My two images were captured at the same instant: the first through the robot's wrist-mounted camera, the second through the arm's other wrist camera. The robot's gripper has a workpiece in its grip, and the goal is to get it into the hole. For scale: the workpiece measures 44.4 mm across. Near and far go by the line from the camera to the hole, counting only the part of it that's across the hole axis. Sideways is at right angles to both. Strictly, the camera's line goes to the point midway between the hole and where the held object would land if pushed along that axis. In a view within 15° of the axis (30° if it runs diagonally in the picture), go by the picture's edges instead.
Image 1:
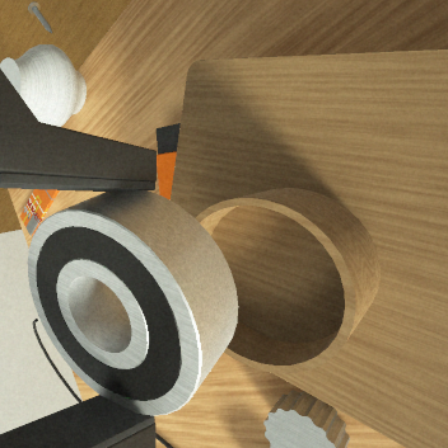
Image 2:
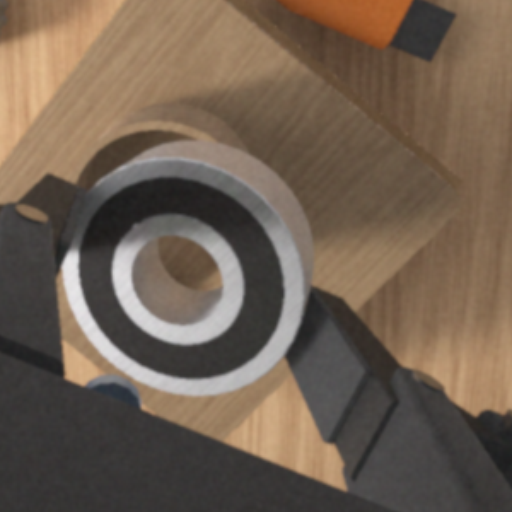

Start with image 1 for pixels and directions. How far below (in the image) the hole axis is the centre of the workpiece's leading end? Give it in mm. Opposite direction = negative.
-12.9
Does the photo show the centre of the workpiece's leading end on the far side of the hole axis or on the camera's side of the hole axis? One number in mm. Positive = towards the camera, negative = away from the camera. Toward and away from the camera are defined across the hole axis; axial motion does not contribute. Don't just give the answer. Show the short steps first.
Image 1: leading end at (142, 280), hole at (249, 284)
Image 2: leading end at (198, 250), hole at (157, 217)
Let g be the gap along the axis, d the offset away from image 1's camera, and s the offset downward in image 1
s ≈ -12.9 mm
In image 1 it looks 18.9 mm out along the axis: 0.51 g + 0.85 d + 0.1 s = 18.9
In image 2 it looks 2.9 mm out along the axis: 0.33 g - 0.83 d + 0.44 s = 2.9
Solving: g = 34.2 mm, d = 3.3 mm
So: -3.3
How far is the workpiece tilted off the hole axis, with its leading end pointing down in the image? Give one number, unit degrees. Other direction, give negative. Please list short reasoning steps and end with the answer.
Leading end at (142, 280)
10 mm back along its center line: (115, 300)
If it were straight, that would be at (111, 292)
The difference has a component of 8.7 px down in the image
At about 4.83 px/mm, that's 8.7 / 4.83 = 1.8 mm
Its tail end leans asin(1.8 / 10) = 10° that way, so its leading end points up in the image
So: -10
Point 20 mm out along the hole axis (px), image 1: (213, 307)
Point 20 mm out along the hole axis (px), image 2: (146, 245)
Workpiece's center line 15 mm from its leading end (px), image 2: (177, 279)
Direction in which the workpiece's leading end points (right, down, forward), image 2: [0.33, -0.21, 0.92]
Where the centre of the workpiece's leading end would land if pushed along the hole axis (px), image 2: (207, 201)
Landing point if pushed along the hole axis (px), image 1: (216, 249)
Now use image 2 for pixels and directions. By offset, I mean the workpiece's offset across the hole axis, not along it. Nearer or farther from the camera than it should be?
nearer
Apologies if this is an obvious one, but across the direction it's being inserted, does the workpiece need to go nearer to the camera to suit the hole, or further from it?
further
